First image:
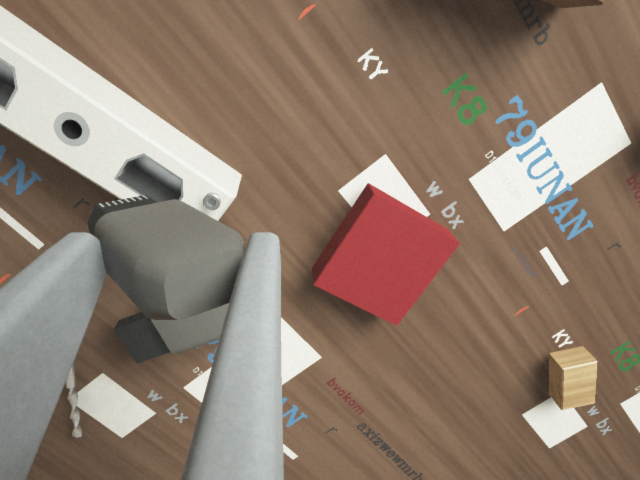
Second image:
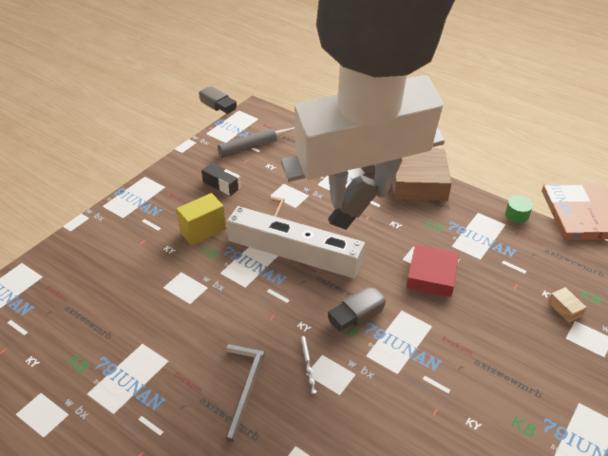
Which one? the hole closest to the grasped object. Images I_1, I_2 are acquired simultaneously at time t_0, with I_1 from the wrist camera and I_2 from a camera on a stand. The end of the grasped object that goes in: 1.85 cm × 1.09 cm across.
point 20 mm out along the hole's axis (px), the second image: (336, 226)

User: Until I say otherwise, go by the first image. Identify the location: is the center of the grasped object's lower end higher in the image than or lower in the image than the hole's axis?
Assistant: lower
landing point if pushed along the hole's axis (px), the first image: (148, 188)
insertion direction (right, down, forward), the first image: [-0.08, -0.41, 0.91]
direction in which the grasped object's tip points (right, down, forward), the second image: [-0.55, 0.72, 0.43]
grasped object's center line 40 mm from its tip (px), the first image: (188, 268)
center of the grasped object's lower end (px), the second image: (336, 223)
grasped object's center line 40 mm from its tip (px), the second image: (363, 189)
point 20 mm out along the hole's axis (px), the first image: (135, 203)
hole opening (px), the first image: (153, 182)

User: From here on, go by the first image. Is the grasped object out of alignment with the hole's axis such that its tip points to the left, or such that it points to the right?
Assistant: left

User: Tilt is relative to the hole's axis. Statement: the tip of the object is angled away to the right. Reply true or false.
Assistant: false
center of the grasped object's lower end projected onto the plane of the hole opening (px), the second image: (334, 244)

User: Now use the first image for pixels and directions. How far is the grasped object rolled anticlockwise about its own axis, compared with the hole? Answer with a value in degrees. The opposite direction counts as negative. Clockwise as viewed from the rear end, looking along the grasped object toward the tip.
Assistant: 38

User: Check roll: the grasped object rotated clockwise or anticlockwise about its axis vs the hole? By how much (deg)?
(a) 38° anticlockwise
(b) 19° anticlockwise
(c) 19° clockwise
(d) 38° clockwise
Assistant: a
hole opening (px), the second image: (335, 242)
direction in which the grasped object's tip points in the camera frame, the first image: [-0.63, -0.29, 0.72]
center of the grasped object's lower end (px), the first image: (124, 218)
